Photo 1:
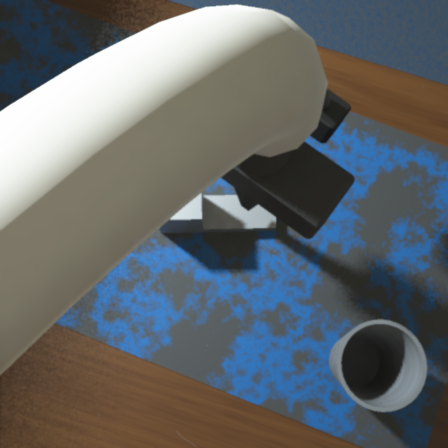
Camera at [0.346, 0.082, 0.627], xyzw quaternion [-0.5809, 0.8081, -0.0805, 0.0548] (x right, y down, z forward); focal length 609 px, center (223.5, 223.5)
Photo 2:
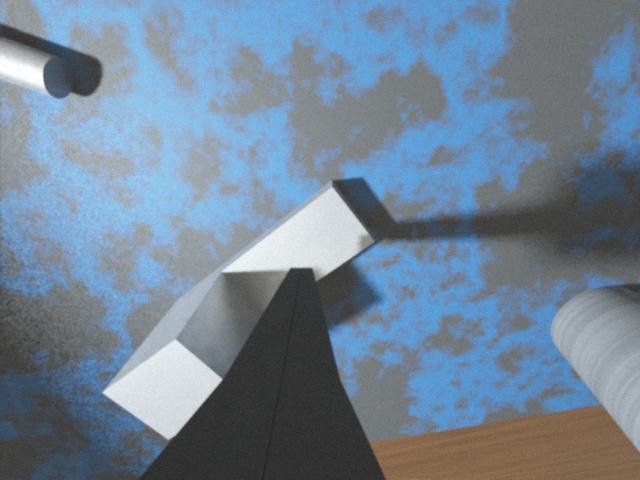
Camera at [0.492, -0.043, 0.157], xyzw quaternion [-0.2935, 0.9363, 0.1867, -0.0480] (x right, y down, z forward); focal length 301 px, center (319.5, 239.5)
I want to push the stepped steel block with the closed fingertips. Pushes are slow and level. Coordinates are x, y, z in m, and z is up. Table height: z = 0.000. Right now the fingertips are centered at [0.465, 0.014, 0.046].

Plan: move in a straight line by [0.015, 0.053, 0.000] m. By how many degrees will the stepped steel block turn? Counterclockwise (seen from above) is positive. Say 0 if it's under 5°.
0
